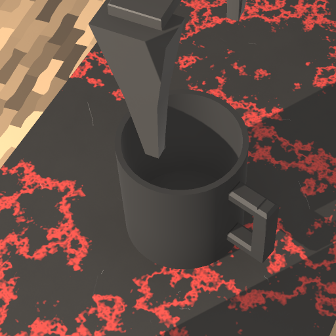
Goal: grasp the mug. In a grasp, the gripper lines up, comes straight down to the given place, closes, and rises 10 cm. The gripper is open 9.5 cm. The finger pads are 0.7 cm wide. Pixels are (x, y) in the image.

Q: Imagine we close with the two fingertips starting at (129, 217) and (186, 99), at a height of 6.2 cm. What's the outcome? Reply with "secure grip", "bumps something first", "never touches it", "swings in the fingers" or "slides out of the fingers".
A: secure grip
